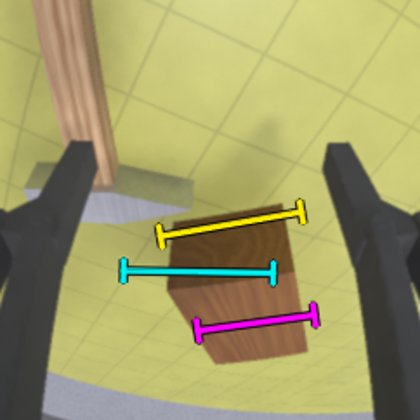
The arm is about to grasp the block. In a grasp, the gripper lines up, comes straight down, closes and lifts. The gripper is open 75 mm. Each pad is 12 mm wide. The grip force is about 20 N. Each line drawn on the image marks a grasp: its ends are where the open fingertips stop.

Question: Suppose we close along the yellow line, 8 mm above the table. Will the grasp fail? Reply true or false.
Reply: false
